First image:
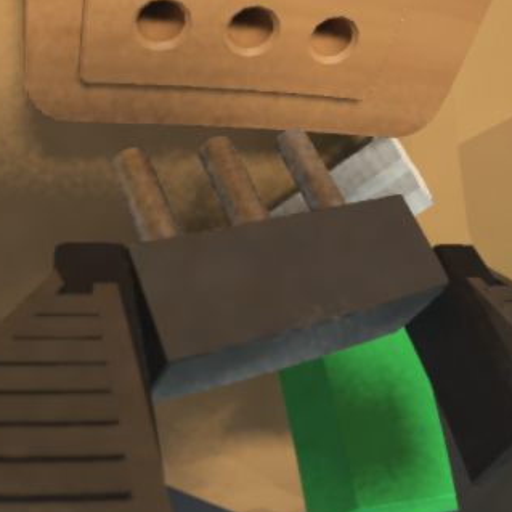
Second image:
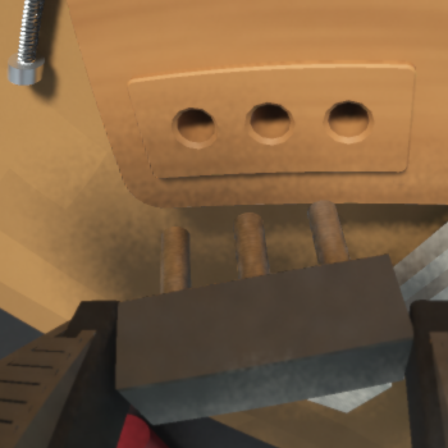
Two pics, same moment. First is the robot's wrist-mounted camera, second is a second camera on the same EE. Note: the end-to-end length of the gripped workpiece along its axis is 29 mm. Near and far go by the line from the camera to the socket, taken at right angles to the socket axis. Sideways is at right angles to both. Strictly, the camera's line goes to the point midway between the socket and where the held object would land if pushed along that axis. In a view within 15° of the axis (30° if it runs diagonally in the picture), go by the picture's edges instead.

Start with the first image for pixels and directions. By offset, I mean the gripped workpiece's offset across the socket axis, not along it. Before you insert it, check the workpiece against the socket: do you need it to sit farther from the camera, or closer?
Closer
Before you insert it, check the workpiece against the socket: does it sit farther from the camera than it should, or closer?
Farther
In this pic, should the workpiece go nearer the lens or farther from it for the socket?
Nearer
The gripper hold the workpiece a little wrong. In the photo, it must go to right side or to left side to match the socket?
Right side
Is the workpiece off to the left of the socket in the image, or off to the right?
It's off to the left.
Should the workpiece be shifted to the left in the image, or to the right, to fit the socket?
It should be shifted to the right.
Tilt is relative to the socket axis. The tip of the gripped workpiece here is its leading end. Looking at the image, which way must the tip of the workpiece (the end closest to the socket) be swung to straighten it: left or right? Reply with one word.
right
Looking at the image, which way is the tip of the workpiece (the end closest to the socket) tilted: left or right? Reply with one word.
left
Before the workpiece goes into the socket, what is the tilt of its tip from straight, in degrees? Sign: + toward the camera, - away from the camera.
+12°
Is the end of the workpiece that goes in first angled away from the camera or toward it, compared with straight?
toward
